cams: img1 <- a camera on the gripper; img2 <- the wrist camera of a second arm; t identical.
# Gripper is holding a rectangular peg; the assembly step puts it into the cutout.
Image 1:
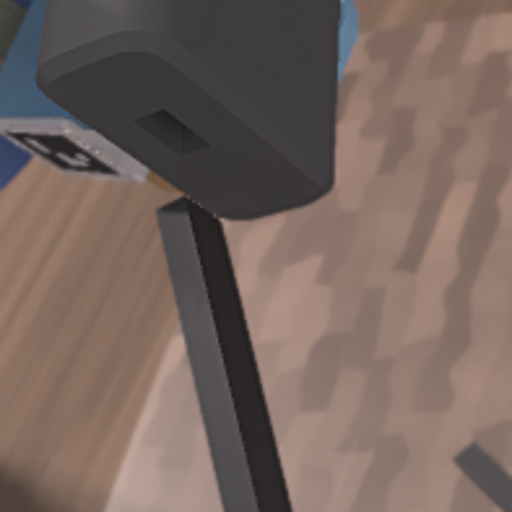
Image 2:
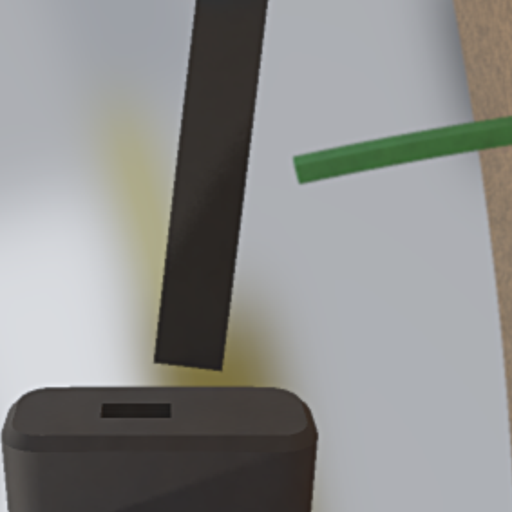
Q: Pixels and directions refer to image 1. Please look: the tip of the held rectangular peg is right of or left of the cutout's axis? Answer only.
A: right
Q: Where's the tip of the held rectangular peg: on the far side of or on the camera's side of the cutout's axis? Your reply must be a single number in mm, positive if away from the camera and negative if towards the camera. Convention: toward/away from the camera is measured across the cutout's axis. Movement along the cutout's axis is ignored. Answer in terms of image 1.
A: +5.4
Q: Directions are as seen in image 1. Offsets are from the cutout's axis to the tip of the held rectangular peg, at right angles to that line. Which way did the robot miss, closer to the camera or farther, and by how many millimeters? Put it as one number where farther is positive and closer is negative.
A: +5.4 mm
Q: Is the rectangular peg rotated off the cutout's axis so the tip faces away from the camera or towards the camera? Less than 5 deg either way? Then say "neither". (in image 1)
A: neither
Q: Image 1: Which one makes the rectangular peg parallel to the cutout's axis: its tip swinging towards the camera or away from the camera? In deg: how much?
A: towards, 4 deg
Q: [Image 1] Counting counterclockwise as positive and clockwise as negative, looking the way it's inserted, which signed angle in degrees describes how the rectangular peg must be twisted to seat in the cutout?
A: 4°
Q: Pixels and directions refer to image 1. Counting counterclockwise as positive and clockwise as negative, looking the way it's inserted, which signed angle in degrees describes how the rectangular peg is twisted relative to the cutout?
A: -4°
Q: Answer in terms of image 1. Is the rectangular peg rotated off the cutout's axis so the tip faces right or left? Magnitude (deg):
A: left, 15 deg
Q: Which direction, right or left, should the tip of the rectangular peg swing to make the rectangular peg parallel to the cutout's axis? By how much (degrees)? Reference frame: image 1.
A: right, 15 deg
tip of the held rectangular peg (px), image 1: (189, 215)
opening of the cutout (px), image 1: (172, 133)
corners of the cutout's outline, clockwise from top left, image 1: (132, 120), (164, 109), (211, 145), (180, 155)
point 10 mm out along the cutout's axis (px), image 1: (164, 223)
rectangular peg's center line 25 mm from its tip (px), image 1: (243, 447)
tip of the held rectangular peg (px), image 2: (188, 365)
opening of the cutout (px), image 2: (135, 410)
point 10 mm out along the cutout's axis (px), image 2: (134, 324)
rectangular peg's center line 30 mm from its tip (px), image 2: (222, 82)
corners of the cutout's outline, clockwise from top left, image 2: (102, 403), (170, 403), (170, 417), (100, 417)
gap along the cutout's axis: 6.0 mm
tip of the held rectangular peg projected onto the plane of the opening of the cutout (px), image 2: (187, 416)
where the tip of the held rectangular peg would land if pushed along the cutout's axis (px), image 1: (193, 163)
